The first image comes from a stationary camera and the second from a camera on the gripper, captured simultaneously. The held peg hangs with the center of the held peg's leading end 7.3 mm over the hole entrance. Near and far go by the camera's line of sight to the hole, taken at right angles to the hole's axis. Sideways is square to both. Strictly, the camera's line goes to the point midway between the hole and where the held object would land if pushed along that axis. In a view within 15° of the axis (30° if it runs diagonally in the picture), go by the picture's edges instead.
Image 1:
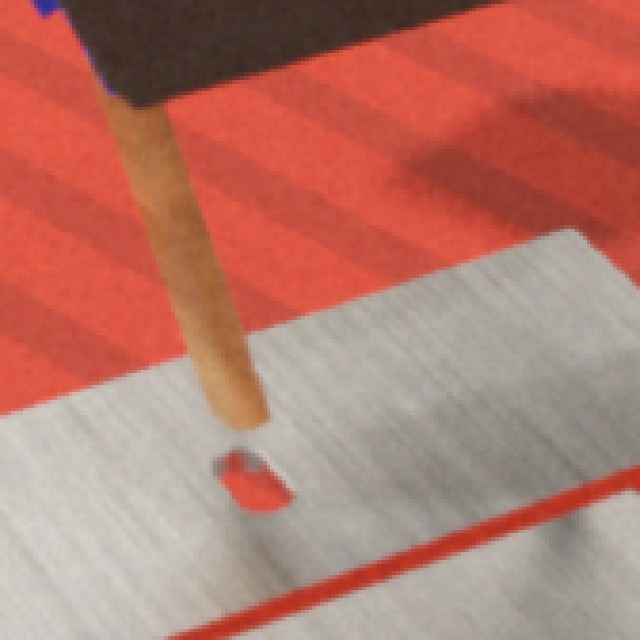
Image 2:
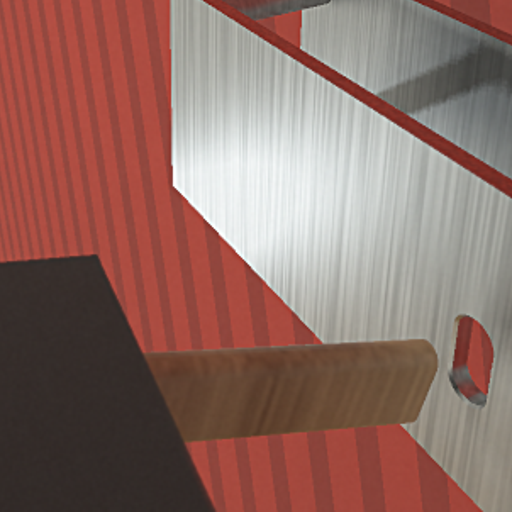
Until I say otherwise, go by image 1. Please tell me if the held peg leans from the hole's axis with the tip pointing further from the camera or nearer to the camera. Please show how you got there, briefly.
If it were straight, the held peg would be seen about 56° from end-on
It's seen about 68° from end-on
Its back end leans 68 - 56 = 12° further from the camera, so its tip points nearer to the camera
So: Nearer
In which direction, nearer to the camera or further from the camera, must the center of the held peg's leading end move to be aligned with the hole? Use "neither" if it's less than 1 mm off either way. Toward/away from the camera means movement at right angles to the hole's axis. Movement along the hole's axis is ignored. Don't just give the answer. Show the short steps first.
Image 1: tip at (240, 413), hole at (252, 479)
Image 2: tip at (415, 380), hole at (469, 362)
Let g be the gap along the axis, d the offset away from image 1's camera, and s the offset to the right in image 1
s ≈ -0.3 mm
In image 1 it looks 6.1 mm out along the axis: 0.82 g + 0.57 d = 6.1
In image 2 it looks 5.9 mm out along the axis: 0.82 g - 0.56 d - 0.14 s = 5.9
Solving: g = 7.3 mm, d = 0.2 mm
So: neither
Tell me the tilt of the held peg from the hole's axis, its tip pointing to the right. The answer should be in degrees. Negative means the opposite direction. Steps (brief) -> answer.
Tip at (240, 413)
20 mm back along its center line: (172, 218)
If it were straight, that would be at (217, 228)
The difference has a component of 43.6 px to the left
At about 11.35 px/mm, that's 43.6 / 11.35 = 3.8 mm
Its back end leans asin(3.8 / 20) = 11° that way, so its tip points to the right
So: 11
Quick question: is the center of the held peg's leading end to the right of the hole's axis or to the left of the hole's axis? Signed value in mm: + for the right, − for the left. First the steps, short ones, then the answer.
Tip at (240, 413), hole at (252, 479)
Gap along the axis ≈ 7.3 mm
Pushed straight in, it lands at (248, 478)
Its miss has a component of 3.5 px to the left
Scale that way ≈ 10.93 px/mm
Offset = 3.5 / 10.93 = 0.3 mm
So: -0.3
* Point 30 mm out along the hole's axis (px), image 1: (218, 203)
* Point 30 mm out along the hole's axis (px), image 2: (234, 463)
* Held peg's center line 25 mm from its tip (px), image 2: (207, 395)
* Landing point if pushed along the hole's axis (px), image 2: (468, 358)
